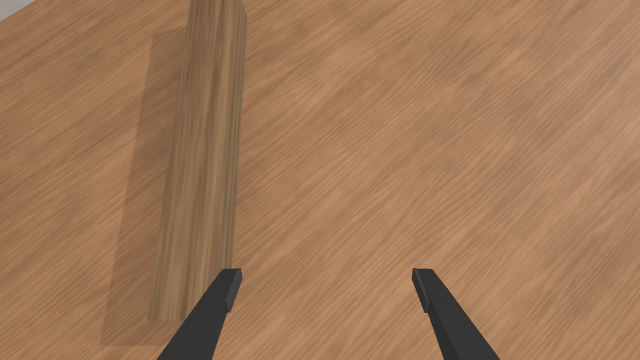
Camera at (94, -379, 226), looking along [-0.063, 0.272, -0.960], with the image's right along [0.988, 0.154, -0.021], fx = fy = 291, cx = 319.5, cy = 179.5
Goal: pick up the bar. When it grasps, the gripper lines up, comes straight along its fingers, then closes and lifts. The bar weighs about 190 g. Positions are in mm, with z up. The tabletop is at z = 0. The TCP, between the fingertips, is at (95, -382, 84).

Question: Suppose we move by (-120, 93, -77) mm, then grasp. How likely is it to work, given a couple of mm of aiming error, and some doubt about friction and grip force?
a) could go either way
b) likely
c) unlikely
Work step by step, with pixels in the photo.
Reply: Open fingertips: (153, 131) and (247, 130)
Their height above the table: 7 mm
Way in: clear.
The fingers overlap it by 30 mm from their tips.
Width at the pads: 42 mm
Once gripped, the pads press on it head-on.
Weight: about 190 g
Center of mass: (208, 138)
The pads can hold that.
Answer: b

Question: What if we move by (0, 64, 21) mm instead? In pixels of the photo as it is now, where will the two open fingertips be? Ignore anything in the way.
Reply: (261, 128) and (434, 127)

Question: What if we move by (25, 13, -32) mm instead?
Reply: (305, 254) and (442, 254)

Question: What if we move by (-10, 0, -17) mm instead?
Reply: (233, 269) and (384, 269)

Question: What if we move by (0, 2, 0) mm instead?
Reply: (242, 269) and (412, 269)

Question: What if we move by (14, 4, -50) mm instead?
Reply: (287, 267) and (413, 267)

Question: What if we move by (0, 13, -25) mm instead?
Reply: (259, 248) and (400, 247)

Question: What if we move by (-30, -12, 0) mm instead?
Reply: (174, 289) and (344, 289)

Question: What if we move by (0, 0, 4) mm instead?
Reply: (239, 273) and (414, 273)
